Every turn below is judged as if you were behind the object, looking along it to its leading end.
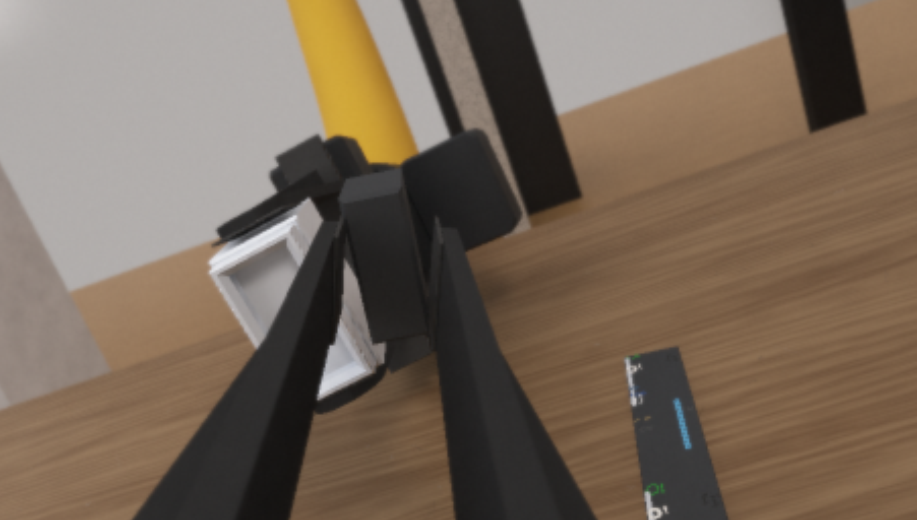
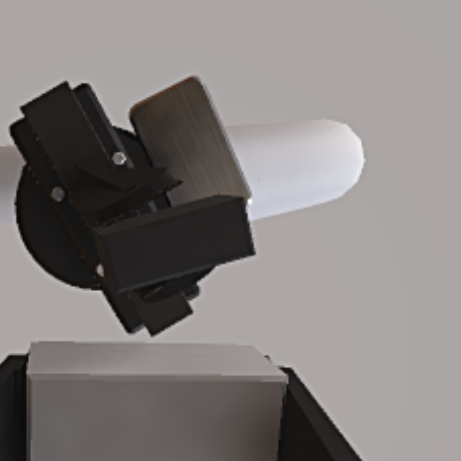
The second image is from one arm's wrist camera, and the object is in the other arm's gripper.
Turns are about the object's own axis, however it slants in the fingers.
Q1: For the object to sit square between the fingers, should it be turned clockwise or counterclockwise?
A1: Clockwise
